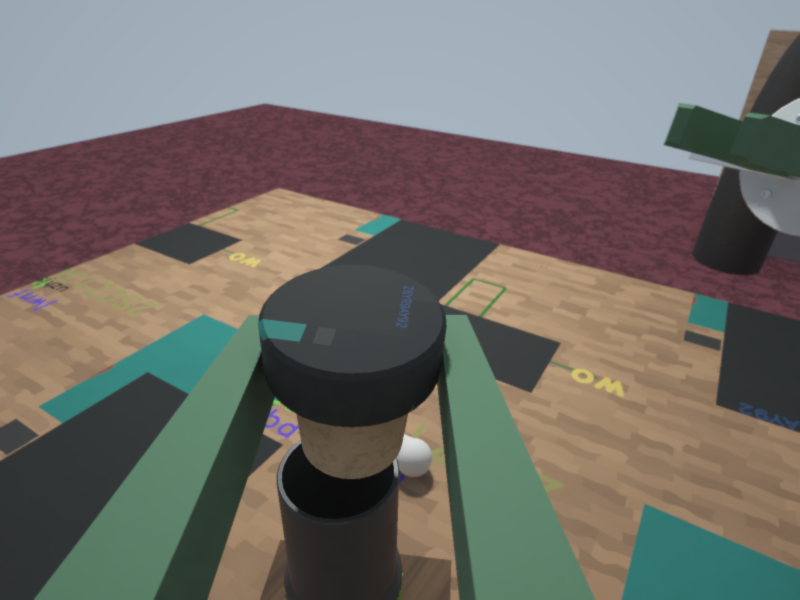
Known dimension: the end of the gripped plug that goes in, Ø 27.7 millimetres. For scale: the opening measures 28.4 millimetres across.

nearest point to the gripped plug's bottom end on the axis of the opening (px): (337, 443)
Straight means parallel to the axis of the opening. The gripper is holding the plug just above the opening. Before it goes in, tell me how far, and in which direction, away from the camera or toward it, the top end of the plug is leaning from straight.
5 degrees, toward the camera
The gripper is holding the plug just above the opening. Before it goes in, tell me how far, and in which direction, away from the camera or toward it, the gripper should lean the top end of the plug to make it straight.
5 degrees, away from the camera
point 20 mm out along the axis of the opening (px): (335, 411)
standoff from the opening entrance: 9.6 mm
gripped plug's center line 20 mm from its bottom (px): (353, 377)
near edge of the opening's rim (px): (339, 518)
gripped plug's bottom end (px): (352, 435)
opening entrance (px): (338, 470)
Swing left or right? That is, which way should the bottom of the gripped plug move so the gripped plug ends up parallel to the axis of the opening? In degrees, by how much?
1° right
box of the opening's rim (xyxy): [282, 429, 394, 518]
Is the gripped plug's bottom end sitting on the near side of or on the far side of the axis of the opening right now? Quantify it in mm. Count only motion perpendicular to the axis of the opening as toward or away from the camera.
2.3 mm to the far side
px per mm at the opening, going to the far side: 3.1
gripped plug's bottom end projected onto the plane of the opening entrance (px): (353, 462)
